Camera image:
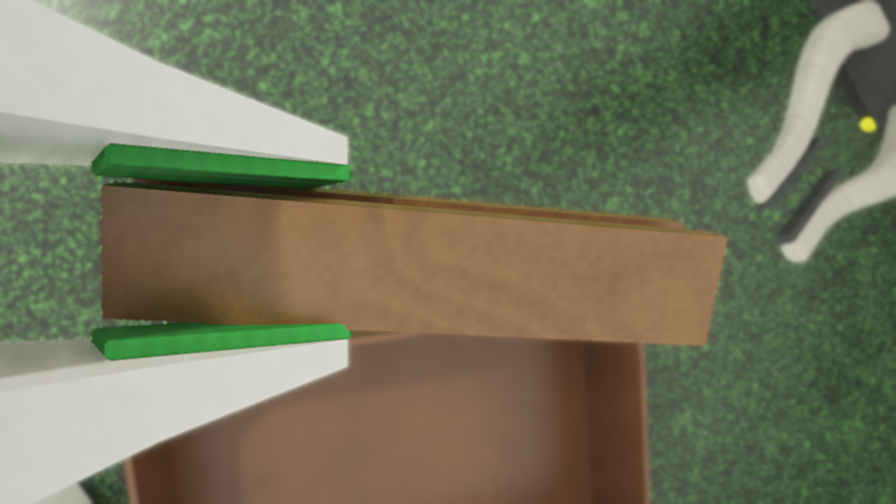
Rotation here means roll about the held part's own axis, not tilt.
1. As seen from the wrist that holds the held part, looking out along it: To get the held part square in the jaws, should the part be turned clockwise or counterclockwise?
Counterclockwise
